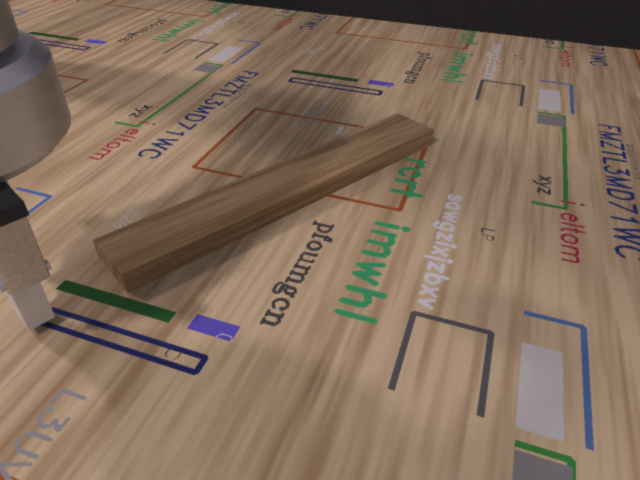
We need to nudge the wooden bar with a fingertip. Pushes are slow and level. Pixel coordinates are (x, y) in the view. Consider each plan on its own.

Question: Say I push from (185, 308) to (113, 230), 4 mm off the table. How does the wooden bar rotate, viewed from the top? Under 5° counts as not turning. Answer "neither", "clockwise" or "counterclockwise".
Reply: clockwise

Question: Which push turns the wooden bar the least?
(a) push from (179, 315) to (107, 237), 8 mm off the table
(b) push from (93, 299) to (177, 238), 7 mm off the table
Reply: (b)

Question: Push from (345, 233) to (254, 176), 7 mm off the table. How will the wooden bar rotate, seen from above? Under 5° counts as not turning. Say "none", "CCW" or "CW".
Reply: CW

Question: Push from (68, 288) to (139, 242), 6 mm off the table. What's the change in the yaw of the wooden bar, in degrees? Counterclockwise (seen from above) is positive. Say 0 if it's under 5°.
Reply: 0

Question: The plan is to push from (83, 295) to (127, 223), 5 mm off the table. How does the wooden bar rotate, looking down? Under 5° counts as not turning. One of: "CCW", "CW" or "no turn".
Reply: CW

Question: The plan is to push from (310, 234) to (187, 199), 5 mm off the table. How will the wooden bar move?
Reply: It slides, and turns clockwise by about 25° (seen from above).
